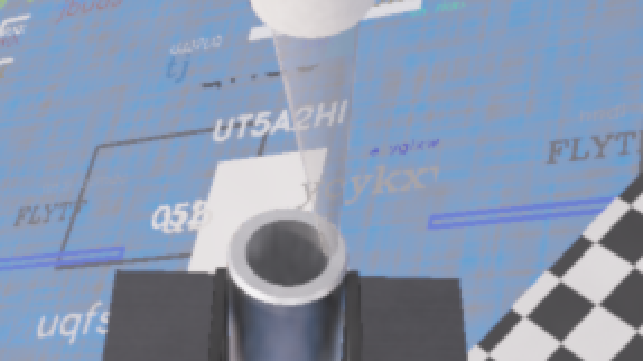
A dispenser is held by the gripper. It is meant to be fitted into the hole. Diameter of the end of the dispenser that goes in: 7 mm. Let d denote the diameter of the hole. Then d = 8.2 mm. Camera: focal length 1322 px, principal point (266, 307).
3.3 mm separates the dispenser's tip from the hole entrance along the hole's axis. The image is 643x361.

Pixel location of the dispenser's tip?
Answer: (330, 249)

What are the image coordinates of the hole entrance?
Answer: (287, 252)

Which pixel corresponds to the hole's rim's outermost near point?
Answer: (285, 286)

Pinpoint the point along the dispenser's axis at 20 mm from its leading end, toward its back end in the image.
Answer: (321, 115)

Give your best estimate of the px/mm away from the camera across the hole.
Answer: 8.2

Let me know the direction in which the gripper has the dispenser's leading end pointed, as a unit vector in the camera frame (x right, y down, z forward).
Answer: [0.08, 0.50, 0.86]

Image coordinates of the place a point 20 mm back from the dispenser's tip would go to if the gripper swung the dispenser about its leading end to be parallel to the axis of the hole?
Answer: (340, 94)

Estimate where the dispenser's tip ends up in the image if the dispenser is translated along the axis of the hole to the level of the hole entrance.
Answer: (328, 271)

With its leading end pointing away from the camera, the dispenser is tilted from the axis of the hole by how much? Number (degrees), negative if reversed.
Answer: 6

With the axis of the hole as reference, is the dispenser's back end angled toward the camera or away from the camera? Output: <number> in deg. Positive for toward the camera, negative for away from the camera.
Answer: 6

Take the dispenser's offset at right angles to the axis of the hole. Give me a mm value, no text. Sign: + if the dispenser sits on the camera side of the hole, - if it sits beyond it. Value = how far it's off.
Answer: 2.1

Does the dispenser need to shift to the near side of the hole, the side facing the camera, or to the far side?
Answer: far

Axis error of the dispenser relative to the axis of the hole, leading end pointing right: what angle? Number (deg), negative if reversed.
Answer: 4
